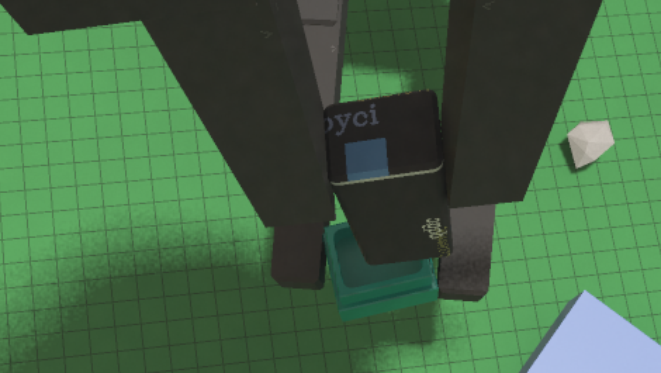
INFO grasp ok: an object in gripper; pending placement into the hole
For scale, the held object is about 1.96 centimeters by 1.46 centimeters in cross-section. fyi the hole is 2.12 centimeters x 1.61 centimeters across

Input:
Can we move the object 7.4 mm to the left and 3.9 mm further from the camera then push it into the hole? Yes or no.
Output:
No. Tilt the object's tail end 5° to the right and 4° nearer to the camera, pivoting on its leading end. Turn it 8° anticlockwise, as seen from its tail end. Then make that move, and push it straight in.

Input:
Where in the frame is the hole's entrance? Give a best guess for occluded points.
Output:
(377,250)

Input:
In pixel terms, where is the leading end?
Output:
(407,231)

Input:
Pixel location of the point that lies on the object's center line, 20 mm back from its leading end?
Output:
(397,195)

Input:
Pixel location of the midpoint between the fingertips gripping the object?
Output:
(388,173)

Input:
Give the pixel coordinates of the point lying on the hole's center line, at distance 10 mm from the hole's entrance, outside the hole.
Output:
(375,239)

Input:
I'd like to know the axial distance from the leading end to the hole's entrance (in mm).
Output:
26.4

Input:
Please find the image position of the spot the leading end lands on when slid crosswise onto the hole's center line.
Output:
(372,218)

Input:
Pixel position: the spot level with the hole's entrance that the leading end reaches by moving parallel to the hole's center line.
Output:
(407,262)

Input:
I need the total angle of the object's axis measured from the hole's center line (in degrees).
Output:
6
